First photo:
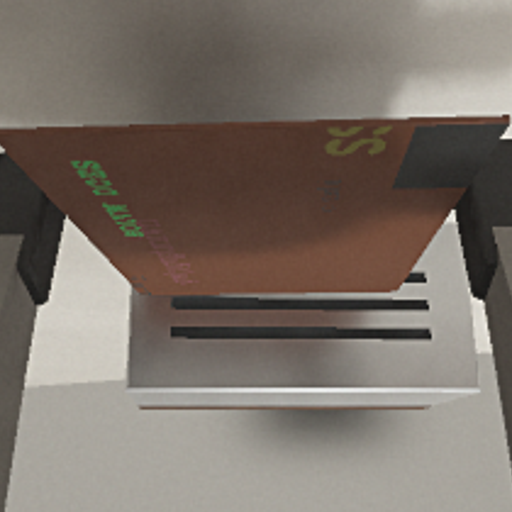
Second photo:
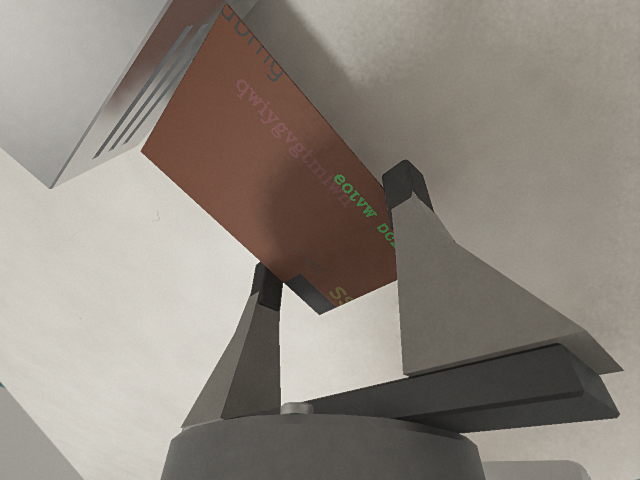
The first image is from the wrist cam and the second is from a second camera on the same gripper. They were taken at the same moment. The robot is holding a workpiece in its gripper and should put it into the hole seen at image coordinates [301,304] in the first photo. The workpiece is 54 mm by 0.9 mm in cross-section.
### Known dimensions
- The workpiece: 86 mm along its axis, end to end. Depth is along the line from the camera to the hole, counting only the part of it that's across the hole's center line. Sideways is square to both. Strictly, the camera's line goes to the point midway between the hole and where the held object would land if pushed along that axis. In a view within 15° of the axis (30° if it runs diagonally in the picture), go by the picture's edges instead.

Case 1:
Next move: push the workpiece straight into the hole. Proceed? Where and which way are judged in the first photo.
No. Swing the workpiece's back end 6° right, pivoting on its leading end. Move the workpiece 7.4 mm right and 1.9 mm toward the bottom of the picture. Then push it straight in.
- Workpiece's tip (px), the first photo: [267, 291]
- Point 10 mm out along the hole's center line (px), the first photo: [307, 293]
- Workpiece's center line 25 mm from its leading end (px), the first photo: [264, 263]
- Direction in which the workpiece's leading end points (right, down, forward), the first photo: [0.06, 0.32, 0.94]
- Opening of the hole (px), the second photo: [149, 98]
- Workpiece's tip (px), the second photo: [175, 90]
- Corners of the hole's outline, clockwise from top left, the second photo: [202, 24], [208, 24], [113, 149], [107, 152]
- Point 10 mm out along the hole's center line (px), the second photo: [176, 128]
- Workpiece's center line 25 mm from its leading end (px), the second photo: [243, 159]
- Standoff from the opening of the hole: 3.2 mm
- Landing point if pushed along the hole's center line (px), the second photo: [167, 80]
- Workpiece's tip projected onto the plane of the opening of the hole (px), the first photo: [266, 295]
